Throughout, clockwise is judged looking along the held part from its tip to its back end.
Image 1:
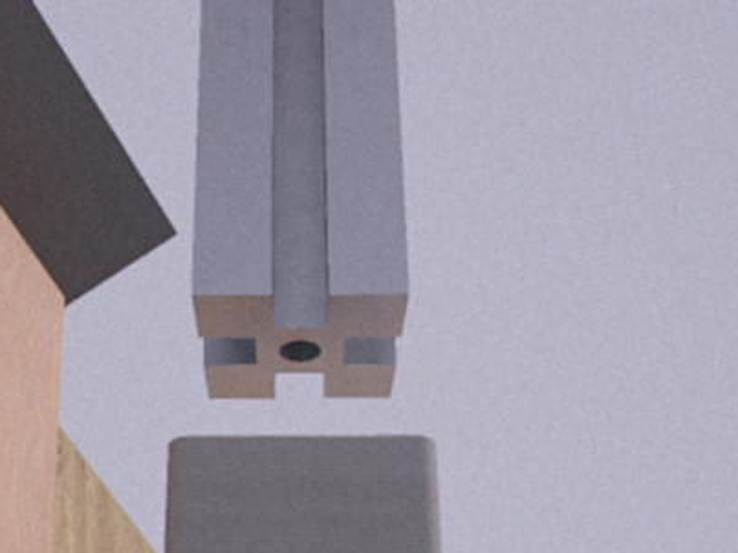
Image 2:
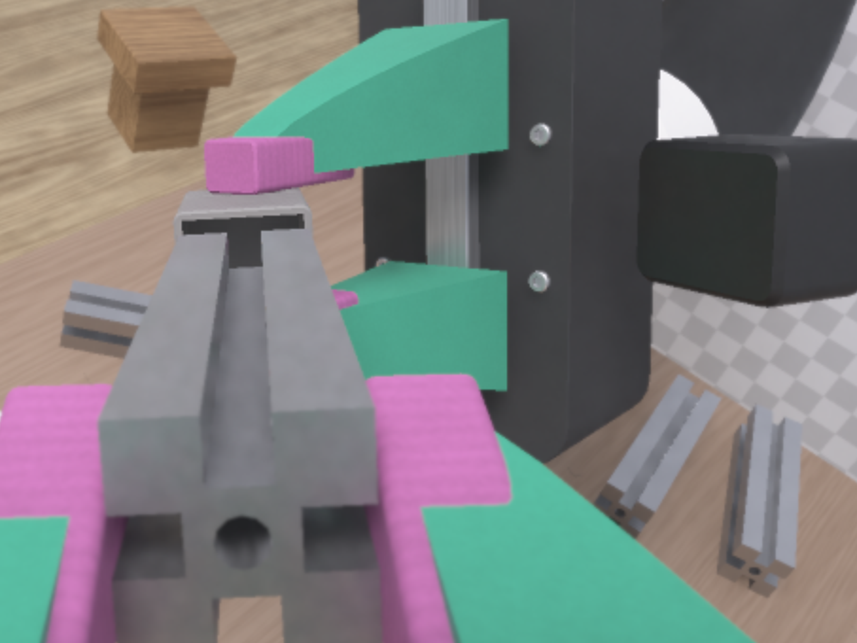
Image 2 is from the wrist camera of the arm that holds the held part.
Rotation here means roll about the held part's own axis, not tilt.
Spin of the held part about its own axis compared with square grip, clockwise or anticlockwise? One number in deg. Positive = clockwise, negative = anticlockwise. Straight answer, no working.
2

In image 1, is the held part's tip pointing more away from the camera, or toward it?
toward

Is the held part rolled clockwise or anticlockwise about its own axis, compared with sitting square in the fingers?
clockwise
